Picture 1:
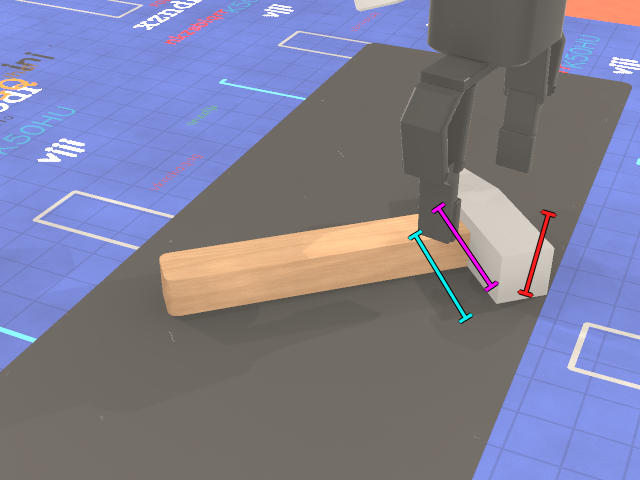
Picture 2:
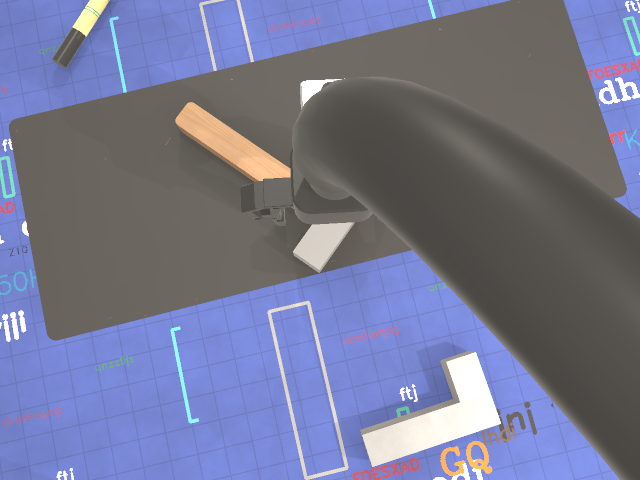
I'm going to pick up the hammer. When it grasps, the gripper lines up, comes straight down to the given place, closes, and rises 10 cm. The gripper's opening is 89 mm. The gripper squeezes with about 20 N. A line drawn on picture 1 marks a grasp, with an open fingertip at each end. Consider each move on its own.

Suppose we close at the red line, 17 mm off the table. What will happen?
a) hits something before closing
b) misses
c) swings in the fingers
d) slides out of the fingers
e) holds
d

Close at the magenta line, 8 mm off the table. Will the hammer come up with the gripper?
No

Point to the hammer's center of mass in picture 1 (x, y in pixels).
[472, 233]
